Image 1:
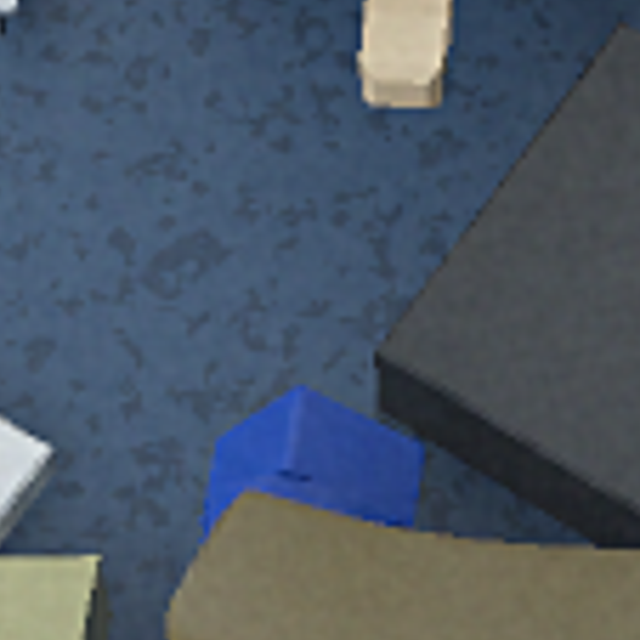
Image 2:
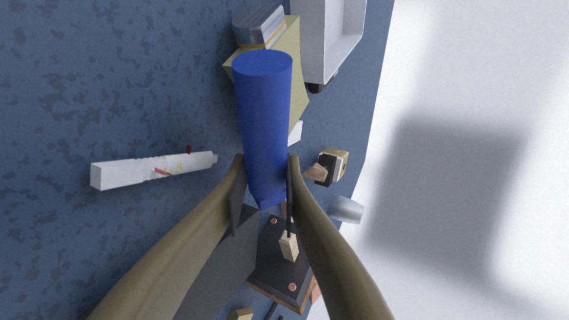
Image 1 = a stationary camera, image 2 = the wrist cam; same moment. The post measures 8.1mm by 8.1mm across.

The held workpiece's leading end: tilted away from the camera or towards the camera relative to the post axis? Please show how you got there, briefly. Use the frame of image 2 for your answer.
Leading end at (267, 195)
50 mm back along its center line: (264, 125)
If it were straight, that would be at (246, 124)
The difference has a component of 5.2 px towards the camera
At about 1.51 px/mm, that's 5.2 / 1.51 = 3.4 mm
Its rear end leans asin(3.4 / 50) = 4° that way, so its leading end points away from the camera
So: away
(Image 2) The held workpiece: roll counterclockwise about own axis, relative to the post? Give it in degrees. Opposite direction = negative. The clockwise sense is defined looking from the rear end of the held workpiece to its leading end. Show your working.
Across its leading end, its midline runs from (254, 200) to (279, 189)
Matched to the post, that would run from (260, 205) to (274, 184)
So it's rolled about 36° clockwise
So: -36
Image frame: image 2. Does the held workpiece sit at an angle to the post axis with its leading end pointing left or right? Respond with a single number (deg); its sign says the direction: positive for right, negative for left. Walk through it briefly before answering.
Leading end at (267, 195)
50 mm back along its center line: (264, 125)
If it were straight, that would be at (246, 124)
The difference has a component of 17.4 px right
At about 2.49 px/mm, that's 17.4 / 2.49 = 7.0 mm
Its rear end leans asin(7.0 / 50) = 8° that way, so its leading end points left
So: -8
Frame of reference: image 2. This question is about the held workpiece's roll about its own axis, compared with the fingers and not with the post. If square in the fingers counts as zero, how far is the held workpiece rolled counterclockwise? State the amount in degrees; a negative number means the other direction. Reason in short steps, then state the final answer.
Across its leading end, its midline runs from (254, 200) to (279, 189)
Square in the fingers, that would run from (253, 194) to (281, 195)
So it's rolled about 28° counterclockwise
So: 28
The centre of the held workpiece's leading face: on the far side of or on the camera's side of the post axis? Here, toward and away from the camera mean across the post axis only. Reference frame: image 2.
far side
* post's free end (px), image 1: (400, 94)
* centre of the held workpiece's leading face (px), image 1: (320, 442)
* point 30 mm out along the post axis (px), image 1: (370, 371)
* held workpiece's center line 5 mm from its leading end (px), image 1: (313, 486)
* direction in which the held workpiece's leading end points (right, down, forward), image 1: [0.13, -0.83, 0.54]
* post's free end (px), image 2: (286, 236)
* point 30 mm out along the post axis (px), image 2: (280, 211)
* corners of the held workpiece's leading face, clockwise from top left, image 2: (249, 189), (273, 179), (286, 200), (260, 211)
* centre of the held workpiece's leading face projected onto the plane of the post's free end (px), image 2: (276, 224)
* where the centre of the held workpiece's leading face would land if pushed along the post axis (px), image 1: (355, 136)
